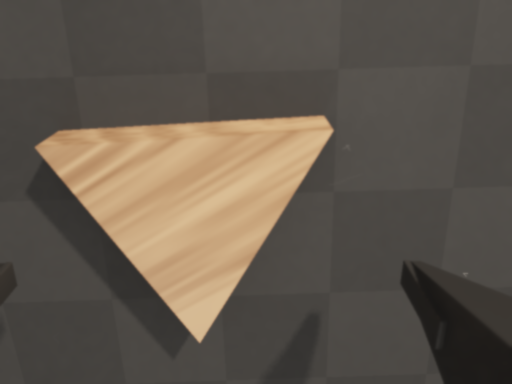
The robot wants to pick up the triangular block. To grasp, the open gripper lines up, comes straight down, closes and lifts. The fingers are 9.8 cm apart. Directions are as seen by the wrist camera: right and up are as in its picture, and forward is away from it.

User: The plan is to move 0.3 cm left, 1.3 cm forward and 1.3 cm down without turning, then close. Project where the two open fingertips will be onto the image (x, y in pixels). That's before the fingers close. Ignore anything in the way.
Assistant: (28, 310) and (376, 308)

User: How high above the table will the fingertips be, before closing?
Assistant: 2.2 cm

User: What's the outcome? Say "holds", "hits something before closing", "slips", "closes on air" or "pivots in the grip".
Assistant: closes on air
